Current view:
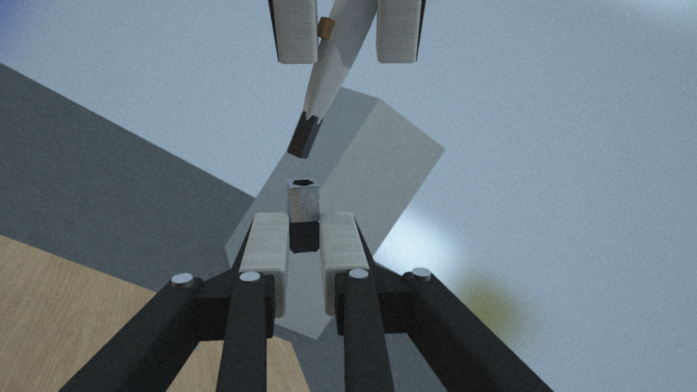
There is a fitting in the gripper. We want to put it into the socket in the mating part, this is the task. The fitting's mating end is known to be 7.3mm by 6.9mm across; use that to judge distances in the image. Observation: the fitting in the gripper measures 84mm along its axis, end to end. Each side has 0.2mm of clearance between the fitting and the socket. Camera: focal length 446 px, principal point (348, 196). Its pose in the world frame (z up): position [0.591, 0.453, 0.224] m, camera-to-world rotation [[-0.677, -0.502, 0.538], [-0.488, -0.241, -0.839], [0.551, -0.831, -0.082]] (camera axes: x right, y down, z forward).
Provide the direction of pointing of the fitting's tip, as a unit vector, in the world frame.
[-0.08, -0.19, -0.98]
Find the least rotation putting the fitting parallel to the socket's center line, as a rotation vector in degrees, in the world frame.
[-19, 12, -1]
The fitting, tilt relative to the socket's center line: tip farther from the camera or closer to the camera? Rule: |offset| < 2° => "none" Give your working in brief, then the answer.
If it were straight, the fitting would be seen about 76° from end-on
It's seen about 81° from end-on
Its rear end leans 81 - 76 = 5° farther from the camera, so its tip points closer to the camera
Final answer: closer
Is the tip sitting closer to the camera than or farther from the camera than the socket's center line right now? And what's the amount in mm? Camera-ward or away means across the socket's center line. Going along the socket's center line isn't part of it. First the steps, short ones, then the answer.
Tip at (295, 154), socket at (302, 182)
Gap along the axis ≈ 9.9 mm
Pushed straight in, it lands at (296, 184)
Its miss has a component of 1.6 px closer to the camera
Scale that way ≈ 0.91 px/mm
Offset = 1.6 / 0.91 = 1.8 mm
Final answer: closer, 1.8 mm
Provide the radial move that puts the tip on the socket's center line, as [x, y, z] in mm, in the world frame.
[0.0, -2.4, 1.4]
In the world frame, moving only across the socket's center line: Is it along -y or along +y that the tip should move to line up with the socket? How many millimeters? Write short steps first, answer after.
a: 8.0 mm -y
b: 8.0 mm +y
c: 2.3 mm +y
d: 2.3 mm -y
Move right ≈ 2.1 mm, along [-0.61, -0.57, 0.55]
Move farther from the camera ≈ 1.7 mm, along [0.74, -0.66, 0.14]
y: 2.1 × -0.57 + 1.7 × -0.66 = -2.3 mm
Final answer: d
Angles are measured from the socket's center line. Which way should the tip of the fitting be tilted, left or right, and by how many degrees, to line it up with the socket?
Right, 22 degrees
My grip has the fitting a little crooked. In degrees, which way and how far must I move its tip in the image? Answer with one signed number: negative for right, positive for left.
-22°
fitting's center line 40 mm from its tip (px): (344, 33)
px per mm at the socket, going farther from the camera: 0.9
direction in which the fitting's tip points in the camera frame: [-0.39, 0.90, 0.20]
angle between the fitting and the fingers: 35°
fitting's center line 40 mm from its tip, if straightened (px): (294, 21)
